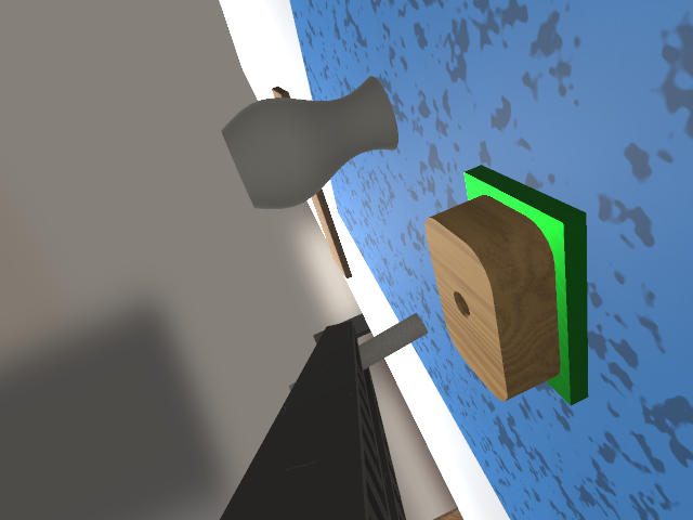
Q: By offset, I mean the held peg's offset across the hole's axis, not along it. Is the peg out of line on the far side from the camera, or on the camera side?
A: On the far side from the camera, 2.9 mm.

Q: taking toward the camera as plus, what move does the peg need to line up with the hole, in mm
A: +2.9 mm

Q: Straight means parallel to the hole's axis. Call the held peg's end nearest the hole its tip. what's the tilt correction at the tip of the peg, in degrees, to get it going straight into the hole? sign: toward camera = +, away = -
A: -6°

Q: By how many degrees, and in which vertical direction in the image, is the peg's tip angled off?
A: 5° up

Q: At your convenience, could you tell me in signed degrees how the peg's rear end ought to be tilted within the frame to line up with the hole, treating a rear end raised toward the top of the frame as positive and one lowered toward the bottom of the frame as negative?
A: +5°
